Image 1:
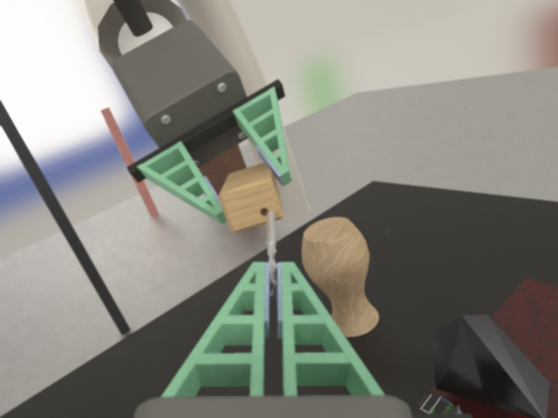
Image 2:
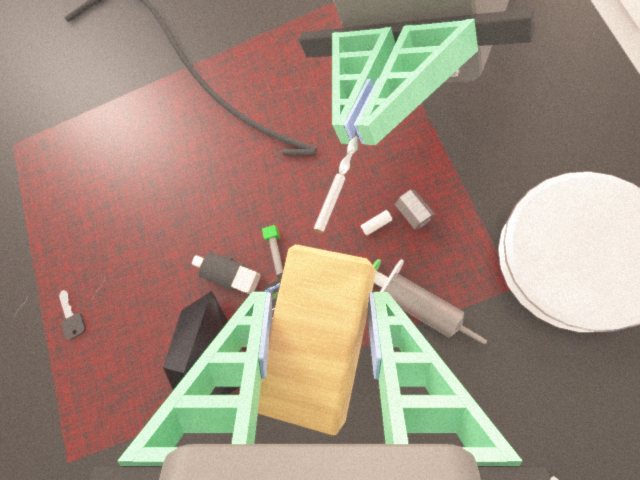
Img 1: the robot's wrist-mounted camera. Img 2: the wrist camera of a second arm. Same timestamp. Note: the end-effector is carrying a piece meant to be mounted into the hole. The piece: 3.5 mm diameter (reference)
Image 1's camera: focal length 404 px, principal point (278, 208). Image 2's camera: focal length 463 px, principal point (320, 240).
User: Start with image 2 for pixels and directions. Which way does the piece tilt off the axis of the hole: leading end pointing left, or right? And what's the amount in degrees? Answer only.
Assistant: left, 9 deg
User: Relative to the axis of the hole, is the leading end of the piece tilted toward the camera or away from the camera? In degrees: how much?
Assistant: toward, 16 deg
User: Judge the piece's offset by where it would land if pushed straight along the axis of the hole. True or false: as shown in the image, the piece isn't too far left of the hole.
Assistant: False
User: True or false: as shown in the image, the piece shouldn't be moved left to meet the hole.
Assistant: True
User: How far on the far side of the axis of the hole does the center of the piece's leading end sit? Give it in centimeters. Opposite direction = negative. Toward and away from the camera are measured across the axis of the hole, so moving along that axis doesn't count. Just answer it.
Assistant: 0.03
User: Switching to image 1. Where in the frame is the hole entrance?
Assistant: (264, 212)
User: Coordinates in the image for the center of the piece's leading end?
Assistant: (270, 213)
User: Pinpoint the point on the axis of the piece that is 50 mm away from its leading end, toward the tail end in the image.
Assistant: (273, 297)
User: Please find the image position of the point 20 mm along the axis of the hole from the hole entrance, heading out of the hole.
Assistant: (264, 225)
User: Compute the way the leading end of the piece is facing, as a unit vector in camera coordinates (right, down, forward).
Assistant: [-0.04, -0.56, 0.83]
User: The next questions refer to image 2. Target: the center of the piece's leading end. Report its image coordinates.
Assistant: (318, 231)
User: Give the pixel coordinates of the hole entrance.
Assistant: (322, 253)
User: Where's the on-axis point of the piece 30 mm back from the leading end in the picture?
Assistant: (347, 159)
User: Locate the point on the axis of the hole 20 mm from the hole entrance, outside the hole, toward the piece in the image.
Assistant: (335, 195)
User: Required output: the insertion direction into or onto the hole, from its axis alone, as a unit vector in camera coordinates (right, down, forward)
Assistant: [-0.21, 0.97, -0.11]
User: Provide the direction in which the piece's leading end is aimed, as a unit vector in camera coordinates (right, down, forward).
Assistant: [-0.35, 0.85, -0.38]
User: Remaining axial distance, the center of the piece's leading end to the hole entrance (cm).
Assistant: 0.71 cm
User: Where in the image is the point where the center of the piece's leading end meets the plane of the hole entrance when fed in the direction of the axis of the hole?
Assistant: (313, 251)
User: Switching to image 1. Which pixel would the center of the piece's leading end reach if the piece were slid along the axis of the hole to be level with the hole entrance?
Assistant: (270, 209)
